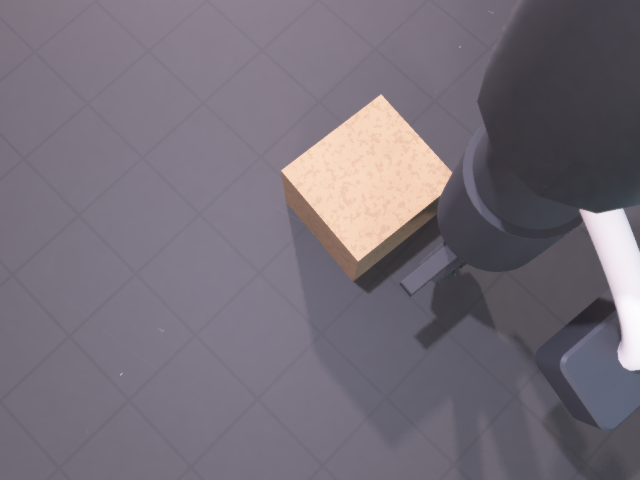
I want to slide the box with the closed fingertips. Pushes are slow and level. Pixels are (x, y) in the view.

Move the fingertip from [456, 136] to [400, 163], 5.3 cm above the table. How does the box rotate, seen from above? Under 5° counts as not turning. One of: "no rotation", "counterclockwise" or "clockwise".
no rotation
